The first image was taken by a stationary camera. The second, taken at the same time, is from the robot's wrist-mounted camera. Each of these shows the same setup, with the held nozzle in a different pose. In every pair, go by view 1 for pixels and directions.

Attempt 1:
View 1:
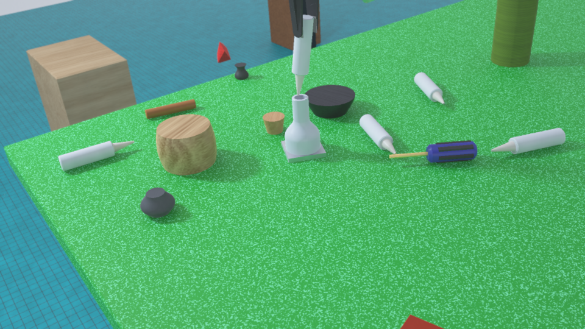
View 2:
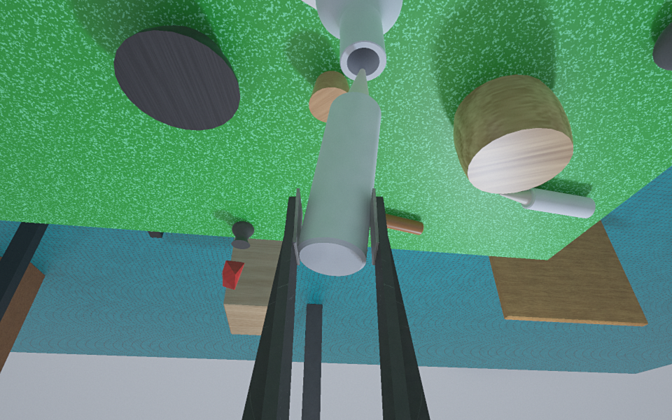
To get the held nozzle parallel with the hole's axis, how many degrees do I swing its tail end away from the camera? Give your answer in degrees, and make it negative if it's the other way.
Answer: -2.9
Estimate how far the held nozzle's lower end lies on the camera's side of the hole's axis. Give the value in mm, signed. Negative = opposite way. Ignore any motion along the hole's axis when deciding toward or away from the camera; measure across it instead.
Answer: -2
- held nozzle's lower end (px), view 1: (298, 95)
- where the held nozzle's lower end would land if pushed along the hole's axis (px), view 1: (298, 96)
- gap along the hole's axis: 1 mm

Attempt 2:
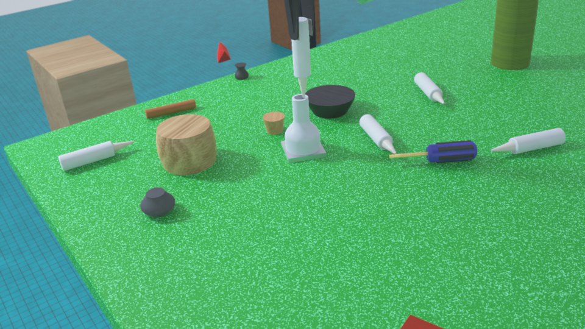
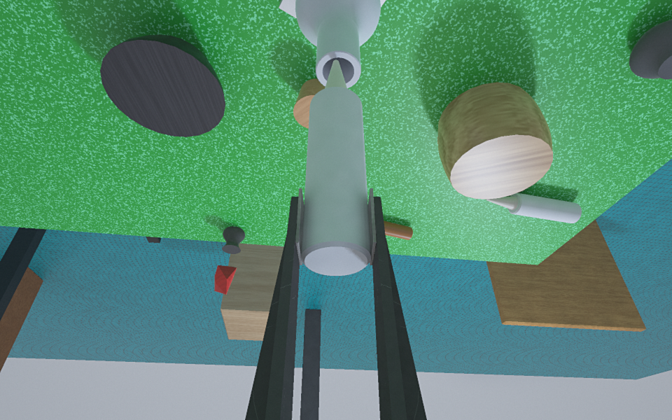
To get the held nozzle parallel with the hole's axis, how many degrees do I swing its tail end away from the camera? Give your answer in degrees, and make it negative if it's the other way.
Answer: 0.0
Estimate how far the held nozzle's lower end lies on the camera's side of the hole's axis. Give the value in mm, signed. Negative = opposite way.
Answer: 3
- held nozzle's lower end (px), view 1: (303, 97)
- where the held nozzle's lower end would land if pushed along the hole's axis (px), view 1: (303, 98)
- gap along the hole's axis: 1 mm

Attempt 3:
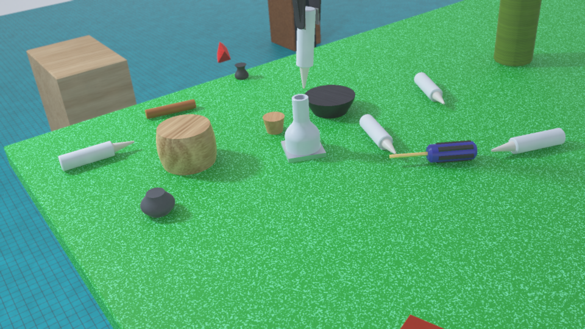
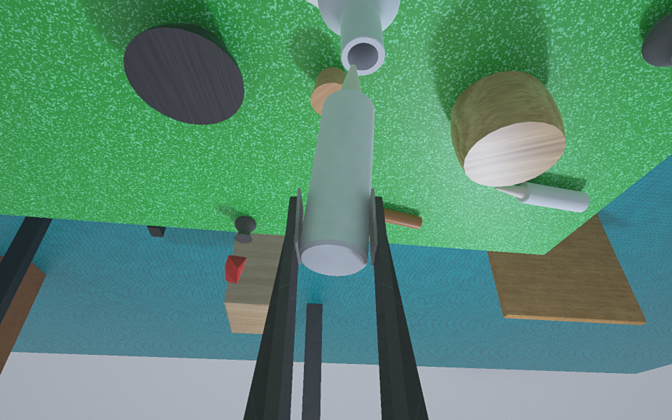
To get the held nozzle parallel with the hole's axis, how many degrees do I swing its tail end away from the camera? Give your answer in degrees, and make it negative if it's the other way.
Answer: -2.1
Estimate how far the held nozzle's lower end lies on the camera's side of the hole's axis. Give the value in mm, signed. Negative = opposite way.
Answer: -1
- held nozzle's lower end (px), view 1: (303, 88)
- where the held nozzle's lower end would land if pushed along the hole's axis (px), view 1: (304, 96)
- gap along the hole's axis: 10 mm

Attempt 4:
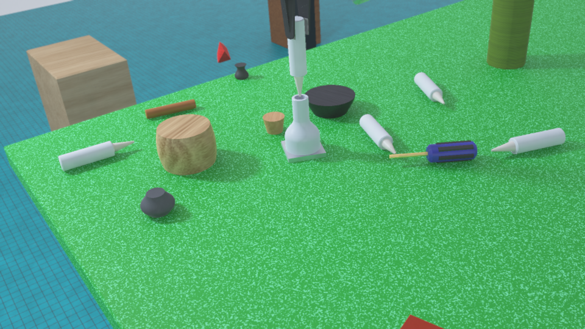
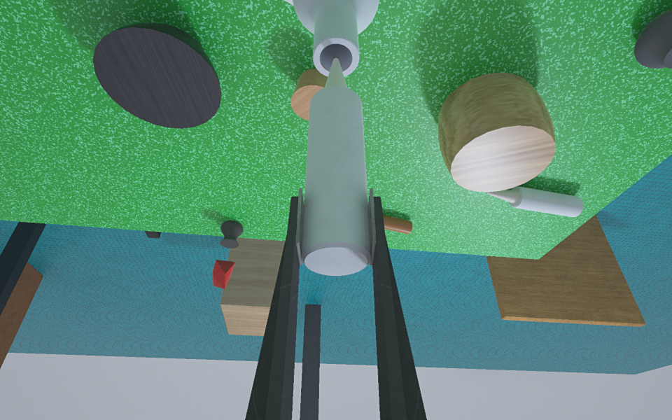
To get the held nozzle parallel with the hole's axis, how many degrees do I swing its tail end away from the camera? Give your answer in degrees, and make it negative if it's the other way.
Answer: 0.0
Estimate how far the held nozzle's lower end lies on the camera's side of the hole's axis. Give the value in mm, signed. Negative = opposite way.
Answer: 0
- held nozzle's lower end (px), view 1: (299, 96)
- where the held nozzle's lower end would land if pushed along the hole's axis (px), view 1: (300, 97)
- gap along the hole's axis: 1 mm

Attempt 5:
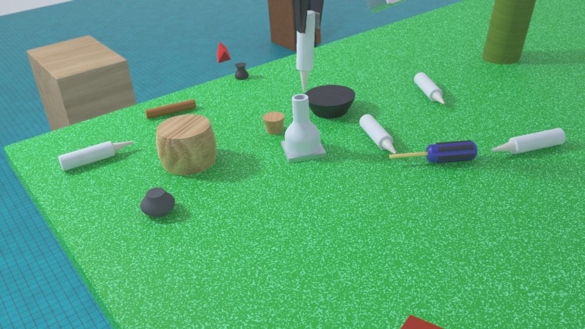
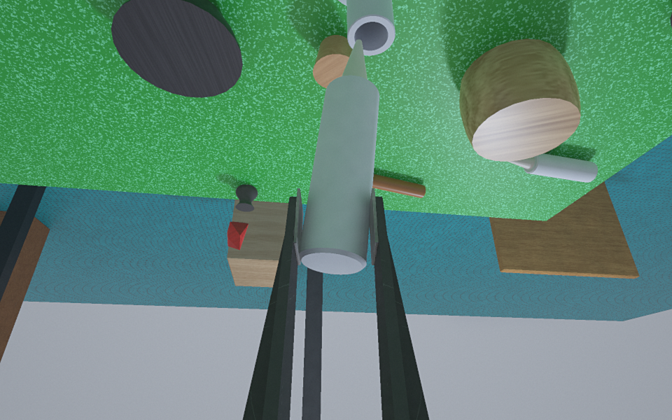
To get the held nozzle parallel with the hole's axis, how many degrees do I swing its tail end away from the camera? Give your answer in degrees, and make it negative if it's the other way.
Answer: -4.3
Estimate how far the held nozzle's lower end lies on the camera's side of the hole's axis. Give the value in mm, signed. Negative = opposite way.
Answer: -2
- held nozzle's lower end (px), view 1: (304, 91)
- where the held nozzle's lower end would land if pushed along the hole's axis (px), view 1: (304, 96)
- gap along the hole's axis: 5 mm
